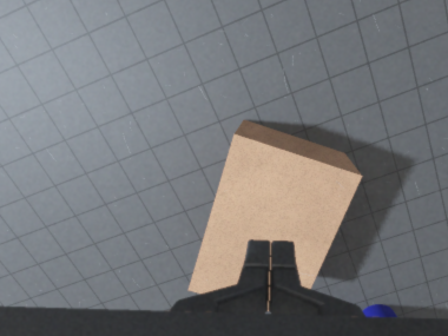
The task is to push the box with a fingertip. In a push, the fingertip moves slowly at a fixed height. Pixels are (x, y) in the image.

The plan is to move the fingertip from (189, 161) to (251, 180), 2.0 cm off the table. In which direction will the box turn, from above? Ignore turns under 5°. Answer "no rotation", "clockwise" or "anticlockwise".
clockwise
